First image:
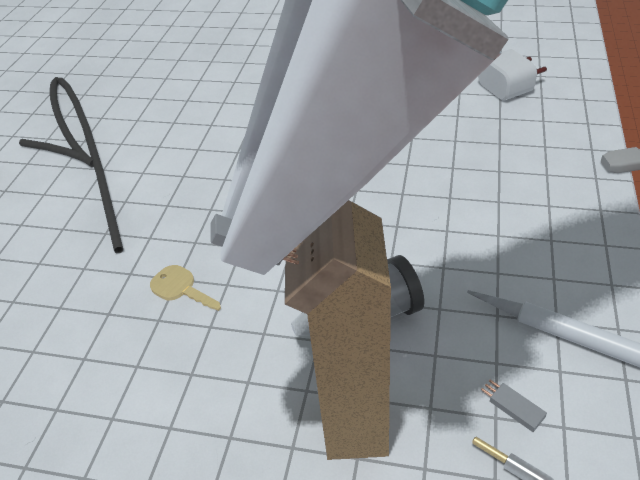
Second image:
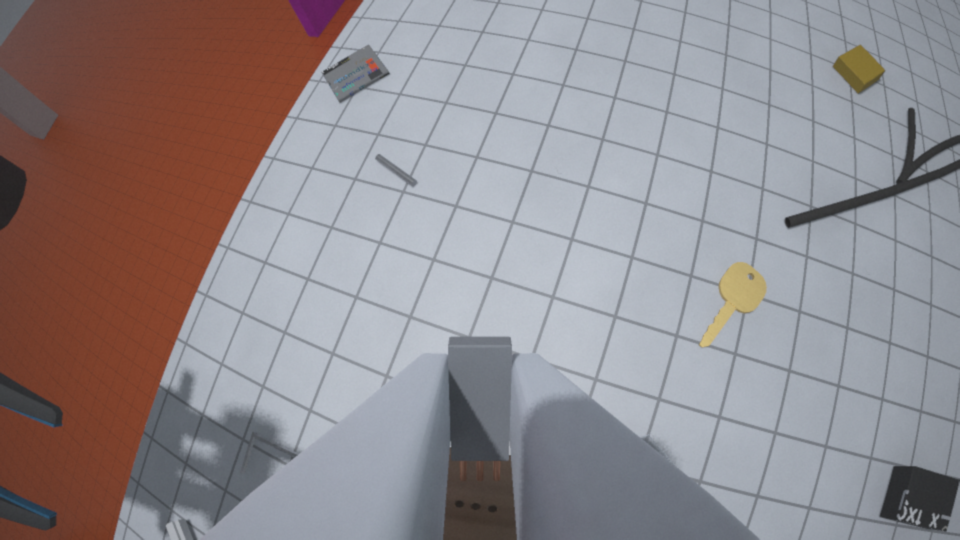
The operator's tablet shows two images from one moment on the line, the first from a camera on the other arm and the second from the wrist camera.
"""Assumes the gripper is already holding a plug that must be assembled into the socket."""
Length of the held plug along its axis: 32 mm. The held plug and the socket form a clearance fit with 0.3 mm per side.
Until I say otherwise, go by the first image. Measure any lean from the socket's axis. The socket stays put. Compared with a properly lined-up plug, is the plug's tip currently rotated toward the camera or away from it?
The tip is rotated 3° toward the camera.
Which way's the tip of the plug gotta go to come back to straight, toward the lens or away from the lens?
Away
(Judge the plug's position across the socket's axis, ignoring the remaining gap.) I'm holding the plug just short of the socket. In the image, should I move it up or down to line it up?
up
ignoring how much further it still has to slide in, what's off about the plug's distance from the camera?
it's too far
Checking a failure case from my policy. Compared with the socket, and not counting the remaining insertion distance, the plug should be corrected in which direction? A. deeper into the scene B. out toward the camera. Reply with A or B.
B
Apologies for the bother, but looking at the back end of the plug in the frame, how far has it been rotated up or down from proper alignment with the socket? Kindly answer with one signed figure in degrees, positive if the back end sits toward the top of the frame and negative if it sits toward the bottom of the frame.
-6°
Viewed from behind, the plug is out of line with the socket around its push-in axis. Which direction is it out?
Counterclockwise
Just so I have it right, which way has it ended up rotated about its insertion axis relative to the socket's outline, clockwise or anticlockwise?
Anticlockwise
